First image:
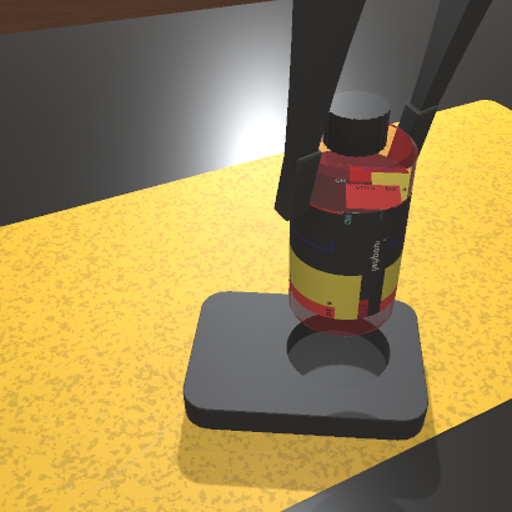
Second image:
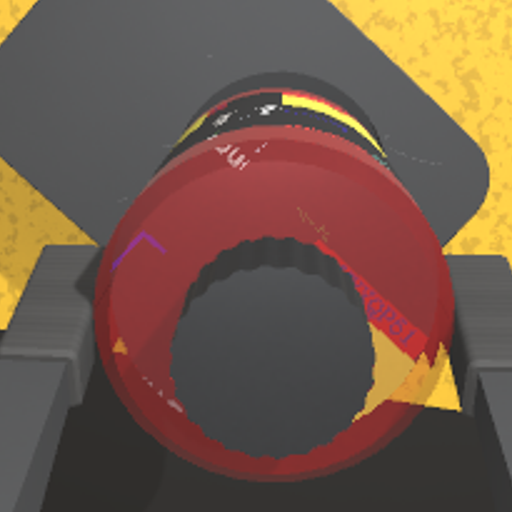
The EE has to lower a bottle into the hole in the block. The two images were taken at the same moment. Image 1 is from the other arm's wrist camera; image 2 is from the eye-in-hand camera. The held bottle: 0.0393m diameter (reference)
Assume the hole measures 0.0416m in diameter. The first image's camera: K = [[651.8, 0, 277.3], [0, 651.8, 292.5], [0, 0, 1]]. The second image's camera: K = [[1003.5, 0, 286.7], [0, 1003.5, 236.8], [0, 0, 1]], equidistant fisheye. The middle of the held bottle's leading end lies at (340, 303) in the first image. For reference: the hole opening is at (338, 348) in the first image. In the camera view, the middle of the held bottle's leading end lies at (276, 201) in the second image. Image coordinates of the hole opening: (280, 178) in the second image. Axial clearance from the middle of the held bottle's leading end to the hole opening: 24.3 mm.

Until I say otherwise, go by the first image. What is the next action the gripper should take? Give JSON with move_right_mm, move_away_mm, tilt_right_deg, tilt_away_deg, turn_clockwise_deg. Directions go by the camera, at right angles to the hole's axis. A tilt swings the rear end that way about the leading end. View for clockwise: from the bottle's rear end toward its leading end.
{"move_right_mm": 0.7, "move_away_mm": 0.2, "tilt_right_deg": 0, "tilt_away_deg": 0, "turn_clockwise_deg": 0}
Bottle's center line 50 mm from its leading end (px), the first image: (350, 188)
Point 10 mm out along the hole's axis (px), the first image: (339, 330)
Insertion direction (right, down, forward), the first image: [-0.01, 0.75, 0.66]
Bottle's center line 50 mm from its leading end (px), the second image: (274, 281)
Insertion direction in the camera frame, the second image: [-0.01, -0.24, 0.97]
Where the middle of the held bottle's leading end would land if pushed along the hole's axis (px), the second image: (277, 176)
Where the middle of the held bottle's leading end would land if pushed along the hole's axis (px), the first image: (336, 348)
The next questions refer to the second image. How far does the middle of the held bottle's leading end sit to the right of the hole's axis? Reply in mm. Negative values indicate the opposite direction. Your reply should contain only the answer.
-1
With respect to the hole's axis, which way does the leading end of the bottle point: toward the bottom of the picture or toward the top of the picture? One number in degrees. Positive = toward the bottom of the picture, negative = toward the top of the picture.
1
